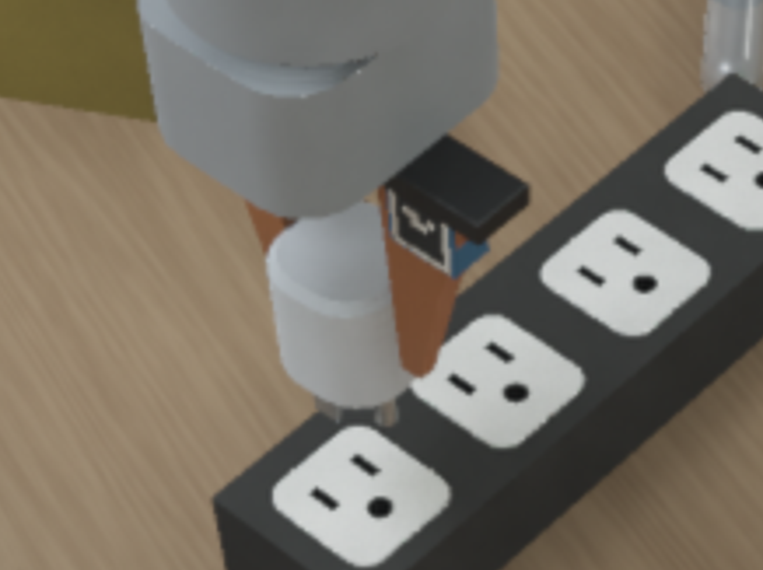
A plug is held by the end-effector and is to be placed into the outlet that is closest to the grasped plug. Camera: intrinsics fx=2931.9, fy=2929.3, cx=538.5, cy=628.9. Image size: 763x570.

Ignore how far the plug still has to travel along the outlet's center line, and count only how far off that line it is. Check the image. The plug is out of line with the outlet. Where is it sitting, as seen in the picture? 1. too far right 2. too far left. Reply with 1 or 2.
1
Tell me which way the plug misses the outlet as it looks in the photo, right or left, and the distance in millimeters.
Right, 3.3 millimeters
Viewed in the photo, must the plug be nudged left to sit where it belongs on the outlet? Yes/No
Yes
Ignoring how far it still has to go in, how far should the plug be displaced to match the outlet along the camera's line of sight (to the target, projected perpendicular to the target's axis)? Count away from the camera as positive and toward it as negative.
-3.6 mm
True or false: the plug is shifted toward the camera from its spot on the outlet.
False
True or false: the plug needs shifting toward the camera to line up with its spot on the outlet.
True
